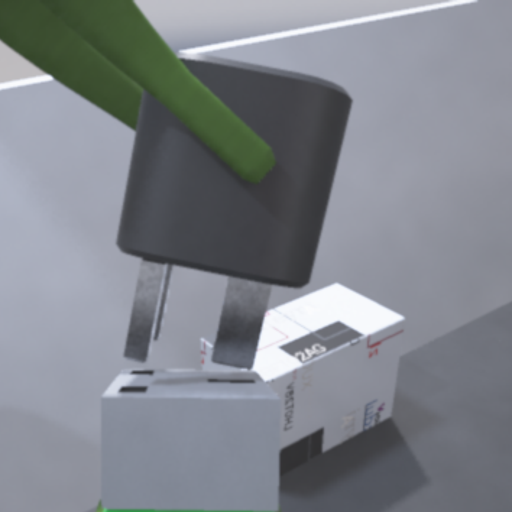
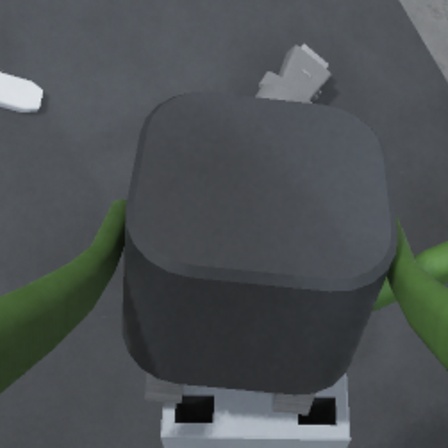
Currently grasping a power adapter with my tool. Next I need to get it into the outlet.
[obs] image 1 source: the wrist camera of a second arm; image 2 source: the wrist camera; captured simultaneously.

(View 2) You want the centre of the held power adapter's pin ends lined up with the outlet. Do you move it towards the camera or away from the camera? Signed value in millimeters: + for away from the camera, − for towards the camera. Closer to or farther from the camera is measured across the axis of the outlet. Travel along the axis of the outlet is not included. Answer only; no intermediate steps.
-0.4

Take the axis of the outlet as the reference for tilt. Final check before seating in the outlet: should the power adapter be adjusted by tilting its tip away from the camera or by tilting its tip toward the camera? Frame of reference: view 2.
It should be adjusted by tilting its tip 11° away from the camera.

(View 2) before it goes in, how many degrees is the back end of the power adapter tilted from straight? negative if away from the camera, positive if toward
-11°

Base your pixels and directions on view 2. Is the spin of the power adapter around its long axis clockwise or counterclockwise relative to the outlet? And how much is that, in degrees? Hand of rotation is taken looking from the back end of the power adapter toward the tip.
2° clockwise

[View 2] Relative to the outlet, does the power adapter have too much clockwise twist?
Yes.

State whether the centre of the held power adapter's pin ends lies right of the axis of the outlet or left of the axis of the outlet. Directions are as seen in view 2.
left

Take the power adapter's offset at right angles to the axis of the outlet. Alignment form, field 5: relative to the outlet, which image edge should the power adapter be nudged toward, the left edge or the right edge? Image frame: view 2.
Right edge

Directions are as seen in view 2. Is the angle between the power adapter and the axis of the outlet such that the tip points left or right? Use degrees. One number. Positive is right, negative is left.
-6

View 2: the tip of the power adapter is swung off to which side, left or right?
left
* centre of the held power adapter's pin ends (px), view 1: [192, 356]
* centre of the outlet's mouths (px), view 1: [190, 380]
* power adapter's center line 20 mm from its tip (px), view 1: [214, 252]
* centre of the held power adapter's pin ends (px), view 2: [230, 345]
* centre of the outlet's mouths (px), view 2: [256, 355]
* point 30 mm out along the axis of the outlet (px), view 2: [260, 297]
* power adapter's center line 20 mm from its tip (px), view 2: [242, 285]
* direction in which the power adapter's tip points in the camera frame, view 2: [-0.12, 0.76, 0.64]
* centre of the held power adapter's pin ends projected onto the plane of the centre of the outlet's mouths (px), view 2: [230, 352]
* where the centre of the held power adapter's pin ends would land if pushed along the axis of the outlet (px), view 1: [192, 377]

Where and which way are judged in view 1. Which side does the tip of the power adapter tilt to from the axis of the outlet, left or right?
left

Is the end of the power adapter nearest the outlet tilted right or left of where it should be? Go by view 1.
left
